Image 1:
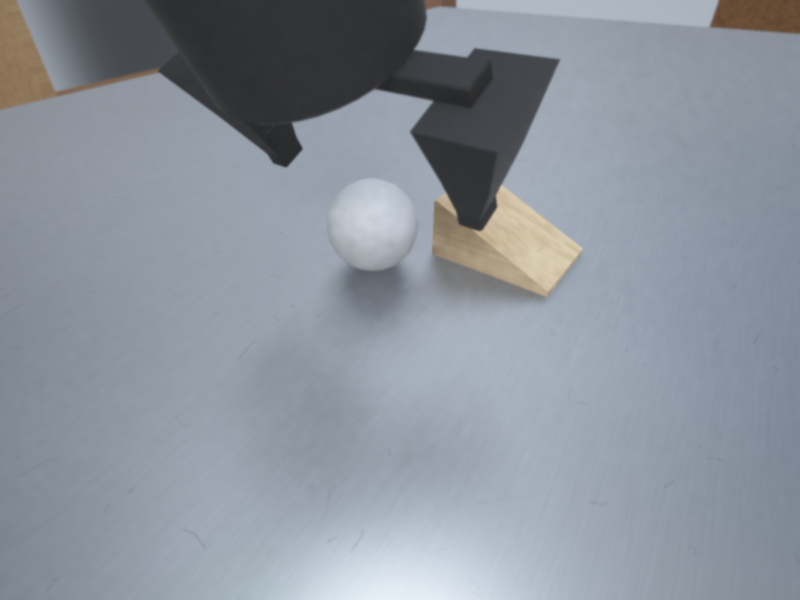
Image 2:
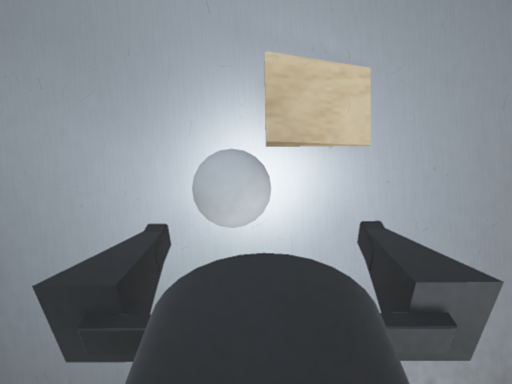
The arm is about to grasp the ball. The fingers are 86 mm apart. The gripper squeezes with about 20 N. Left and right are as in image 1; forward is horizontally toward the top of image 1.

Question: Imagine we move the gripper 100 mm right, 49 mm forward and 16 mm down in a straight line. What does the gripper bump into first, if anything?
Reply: Nothing
